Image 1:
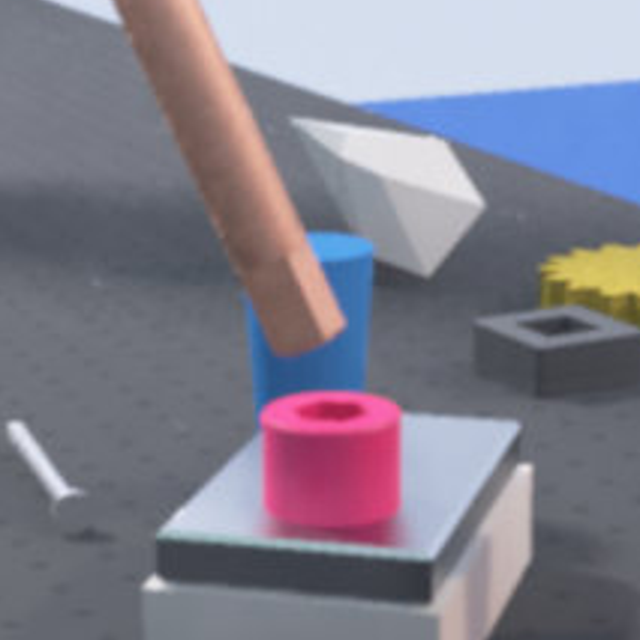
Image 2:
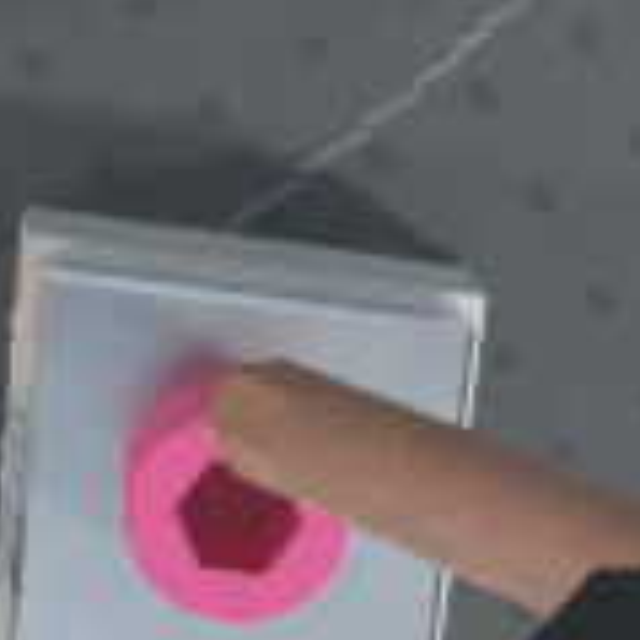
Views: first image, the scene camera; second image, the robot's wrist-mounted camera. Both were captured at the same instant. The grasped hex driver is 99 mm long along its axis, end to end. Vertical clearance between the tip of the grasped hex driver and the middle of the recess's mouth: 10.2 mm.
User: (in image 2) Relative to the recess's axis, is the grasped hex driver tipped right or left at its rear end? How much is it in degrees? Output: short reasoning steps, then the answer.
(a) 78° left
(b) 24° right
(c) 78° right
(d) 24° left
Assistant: Tip at (256, 414)
30 mm back along its center line: (498, 515)
If it were straight, that would be at (289, 531)
The difference has a component of 213.0 px right
At about 17.76 px/mm, that's 213.0 / 17.76 = 12.0 mm
Its rear end leans asin(12.0 / 30) = 24° that way, so its tip points left
Answer: b
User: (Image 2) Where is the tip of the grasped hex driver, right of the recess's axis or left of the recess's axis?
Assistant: right
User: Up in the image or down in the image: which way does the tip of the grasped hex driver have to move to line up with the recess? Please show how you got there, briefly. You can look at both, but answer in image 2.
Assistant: Tip at (256, 414), recess at (238, 517)
Gap along the axis ≈ 10.2 mm
Pushed straight in, it lands at (247, 381)
Its miss has a component of 135.4 px up in the image
Scale that way ≈ 14.47 px/mm
Offset = 135.4 / 14.47 = 9.4 mm
Answer: down
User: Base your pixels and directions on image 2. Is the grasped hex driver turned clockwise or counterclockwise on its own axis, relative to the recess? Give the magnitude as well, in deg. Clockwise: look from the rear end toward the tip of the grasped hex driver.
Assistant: 12° counterclockwise
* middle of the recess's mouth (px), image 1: (331, 411)
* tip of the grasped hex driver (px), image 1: (311, 343)
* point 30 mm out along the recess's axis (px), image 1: (330, 139)
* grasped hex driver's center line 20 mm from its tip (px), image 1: (232, 168)
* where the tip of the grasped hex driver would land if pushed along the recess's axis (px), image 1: (312, 436)
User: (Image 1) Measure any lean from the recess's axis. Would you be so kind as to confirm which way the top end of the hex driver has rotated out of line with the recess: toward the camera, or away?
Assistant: Away
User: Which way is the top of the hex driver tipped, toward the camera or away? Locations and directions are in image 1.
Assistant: away
